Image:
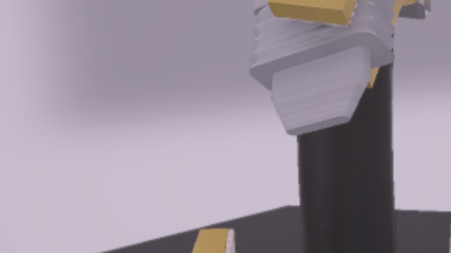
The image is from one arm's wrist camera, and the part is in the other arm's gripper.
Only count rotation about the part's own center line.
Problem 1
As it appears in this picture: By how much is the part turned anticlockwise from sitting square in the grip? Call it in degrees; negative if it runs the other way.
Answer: +18
